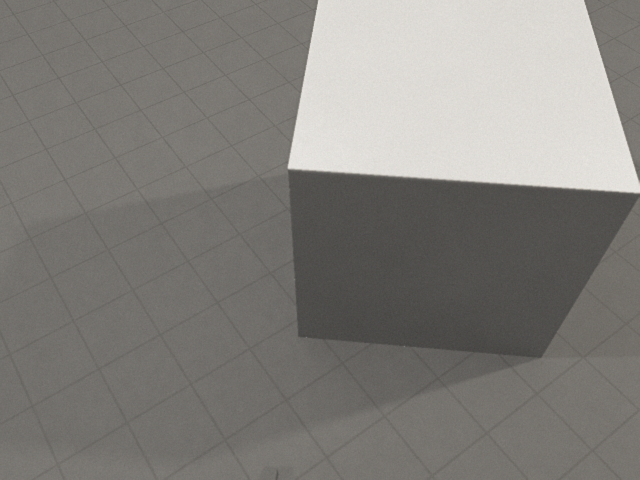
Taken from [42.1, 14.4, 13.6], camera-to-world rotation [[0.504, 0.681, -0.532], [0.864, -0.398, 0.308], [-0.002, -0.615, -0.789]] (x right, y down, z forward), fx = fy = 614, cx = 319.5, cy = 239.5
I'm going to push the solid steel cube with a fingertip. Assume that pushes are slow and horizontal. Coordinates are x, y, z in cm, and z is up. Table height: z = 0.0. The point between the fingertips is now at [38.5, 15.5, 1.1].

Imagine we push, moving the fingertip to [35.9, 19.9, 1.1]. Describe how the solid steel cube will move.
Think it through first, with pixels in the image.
The push goes from [278, 478] to [386, 288].
In the image, it goes mostly up.
The center of mass is at [433, 176]. Projected to the push's height, it's at [423, 225].
The push's line passes through the center of mass.
Pushing up, through the center of mass, slides it with almost no turn.
Answer: It slides along with almost no turn.

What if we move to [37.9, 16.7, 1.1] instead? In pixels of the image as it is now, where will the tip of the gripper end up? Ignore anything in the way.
[316, 424]
